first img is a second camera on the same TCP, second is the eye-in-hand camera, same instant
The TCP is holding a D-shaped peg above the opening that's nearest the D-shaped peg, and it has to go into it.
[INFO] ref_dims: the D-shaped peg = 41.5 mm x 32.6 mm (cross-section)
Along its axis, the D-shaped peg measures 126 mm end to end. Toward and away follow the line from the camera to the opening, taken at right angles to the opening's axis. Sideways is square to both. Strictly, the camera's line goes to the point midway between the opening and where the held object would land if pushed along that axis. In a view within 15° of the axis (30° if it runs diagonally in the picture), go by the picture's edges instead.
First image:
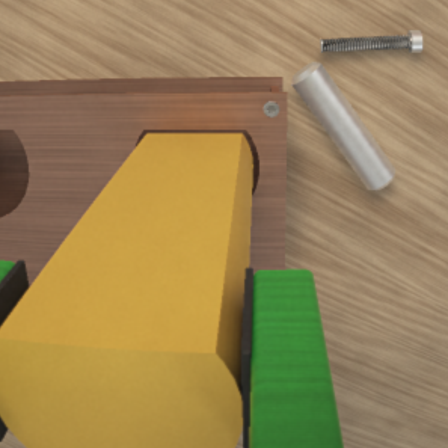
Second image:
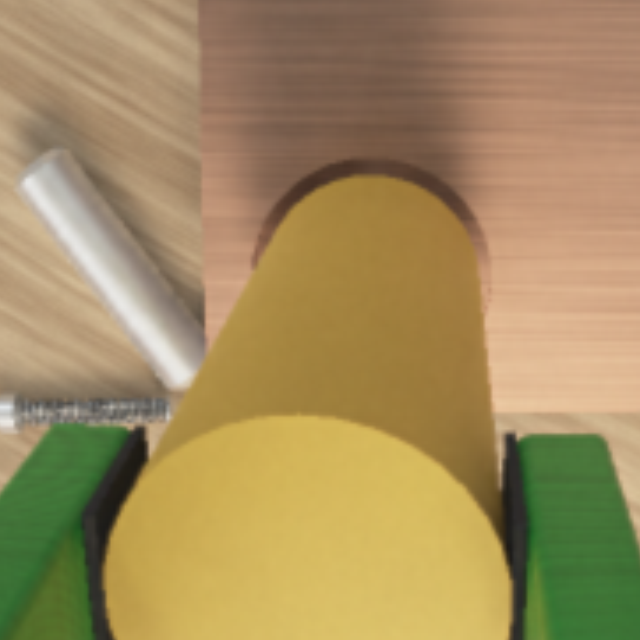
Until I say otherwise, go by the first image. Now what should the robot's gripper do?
It's lined up and straight, so push it straight in.
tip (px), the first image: (195, 165)
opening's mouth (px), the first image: (195, 167)
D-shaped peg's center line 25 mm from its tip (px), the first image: (186, 188)
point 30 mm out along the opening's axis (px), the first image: (184, 197)
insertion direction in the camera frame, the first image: [0.00, -0.25, 0.97]
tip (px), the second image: (371, 282)
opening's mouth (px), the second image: (371, 277)
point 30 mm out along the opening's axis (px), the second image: (362, 322)
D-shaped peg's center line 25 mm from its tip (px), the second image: (363, 319)
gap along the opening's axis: 0.2 mm
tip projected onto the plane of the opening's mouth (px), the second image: (371, 282)
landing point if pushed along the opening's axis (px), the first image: (195, 165)
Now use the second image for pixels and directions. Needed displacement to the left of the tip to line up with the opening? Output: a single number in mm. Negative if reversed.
0.2
